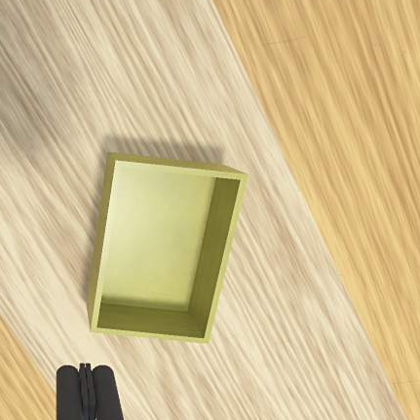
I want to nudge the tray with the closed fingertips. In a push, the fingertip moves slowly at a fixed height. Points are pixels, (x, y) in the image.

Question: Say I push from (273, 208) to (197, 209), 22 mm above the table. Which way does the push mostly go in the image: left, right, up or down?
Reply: left

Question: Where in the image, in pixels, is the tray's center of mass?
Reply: (155, 244)

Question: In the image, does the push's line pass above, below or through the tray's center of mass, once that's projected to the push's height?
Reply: Above it

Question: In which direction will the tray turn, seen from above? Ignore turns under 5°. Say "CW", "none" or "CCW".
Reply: CCW
